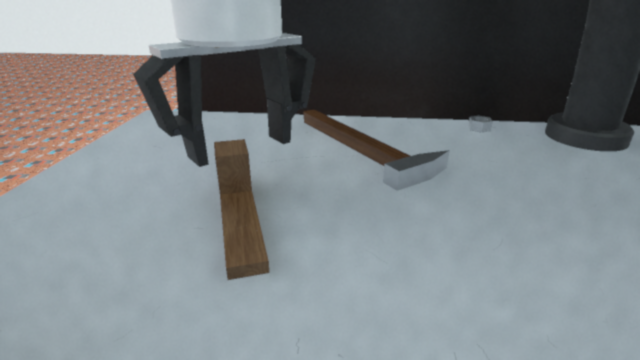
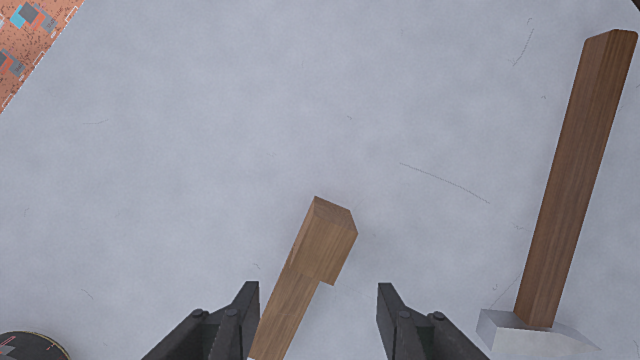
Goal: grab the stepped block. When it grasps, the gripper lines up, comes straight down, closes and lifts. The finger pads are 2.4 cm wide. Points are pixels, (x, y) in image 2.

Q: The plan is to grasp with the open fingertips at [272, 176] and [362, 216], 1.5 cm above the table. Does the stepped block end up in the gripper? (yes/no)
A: yes
